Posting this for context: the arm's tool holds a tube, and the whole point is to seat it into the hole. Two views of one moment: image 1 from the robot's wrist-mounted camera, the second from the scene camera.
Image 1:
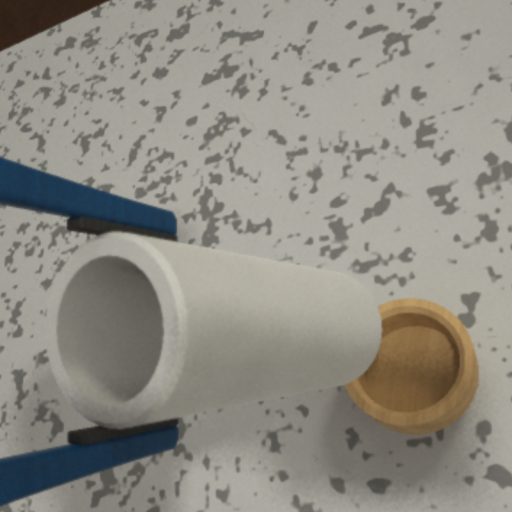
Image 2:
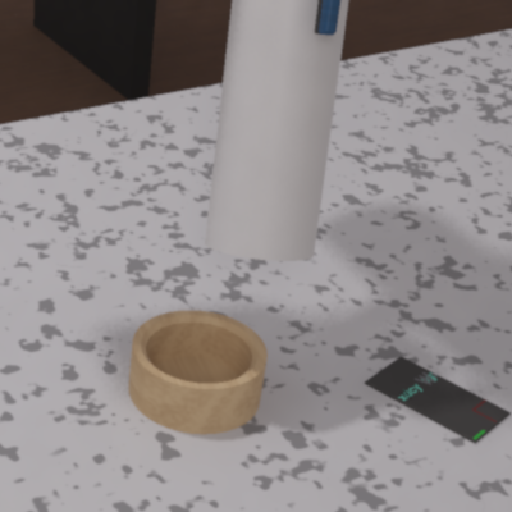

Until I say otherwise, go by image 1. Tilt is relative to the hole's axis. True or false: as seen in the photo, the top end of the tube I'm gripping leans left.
True
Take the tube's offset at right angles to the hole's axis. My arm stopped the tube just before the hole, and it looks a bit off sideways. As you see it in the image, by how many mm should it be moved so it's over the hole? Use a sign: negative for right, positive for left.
-18.0 mm
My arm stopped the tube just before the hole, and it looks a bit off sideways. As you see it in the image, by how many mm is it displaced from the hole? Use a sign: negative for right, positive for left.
+18.0 mm
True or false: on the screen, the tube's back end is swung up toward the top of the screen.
False
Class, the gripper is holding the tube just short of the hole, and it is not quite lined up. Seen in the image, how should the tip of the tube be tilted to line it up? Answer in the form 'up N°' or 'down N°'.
down 17°
